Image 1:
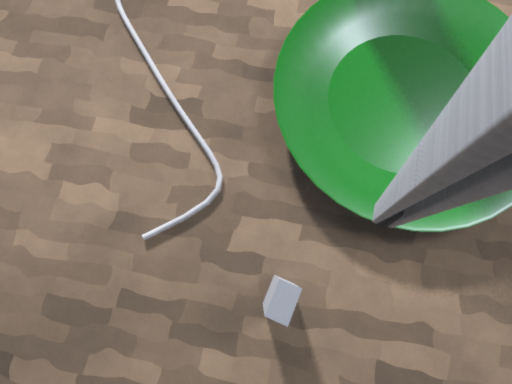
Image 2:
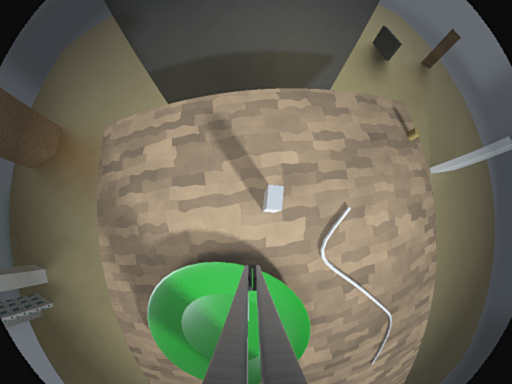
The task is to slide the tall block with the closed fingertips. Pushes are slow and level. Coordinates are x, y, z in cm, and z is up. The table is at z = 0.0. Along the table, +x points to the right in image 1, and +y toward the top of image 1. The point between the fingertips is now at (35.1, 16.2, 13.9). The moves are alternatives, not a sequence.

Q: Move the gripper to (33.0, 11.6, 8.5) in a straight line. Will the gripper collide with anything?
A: No

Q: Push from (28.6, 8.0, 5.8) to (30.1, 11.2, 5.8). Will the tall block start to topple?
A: Yes
